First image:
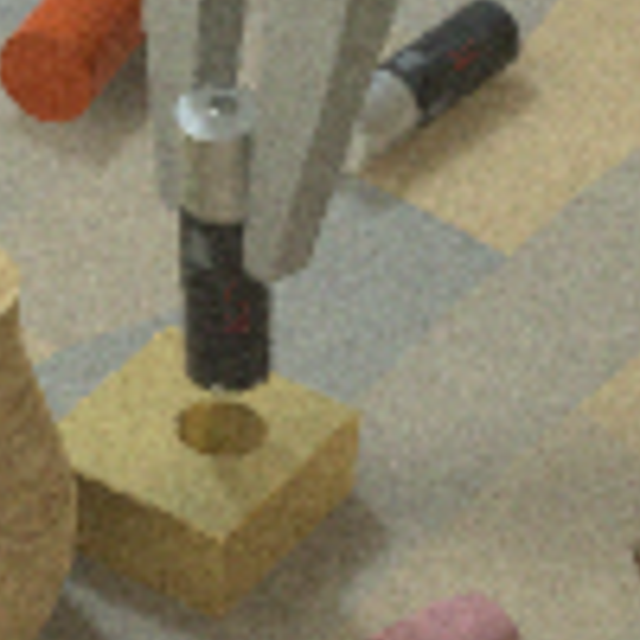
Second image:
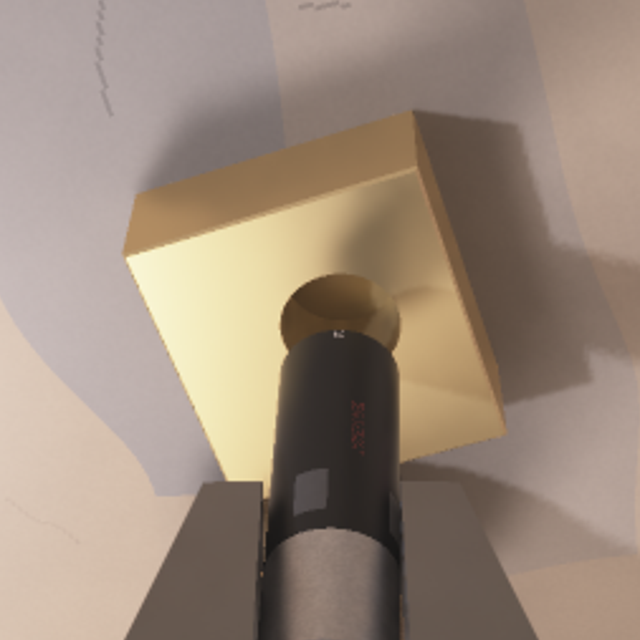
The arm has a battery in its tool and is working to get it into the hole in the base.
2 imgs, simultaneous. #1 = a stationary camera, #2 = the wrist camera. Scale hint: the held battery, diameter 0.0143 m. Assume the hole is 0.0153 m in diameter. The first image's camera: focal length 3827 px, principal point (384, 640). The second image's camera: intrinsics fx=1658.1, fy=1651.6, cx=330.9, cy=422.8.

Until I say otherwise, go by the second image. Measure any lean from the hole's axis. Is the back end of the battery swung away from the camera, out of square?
Yes
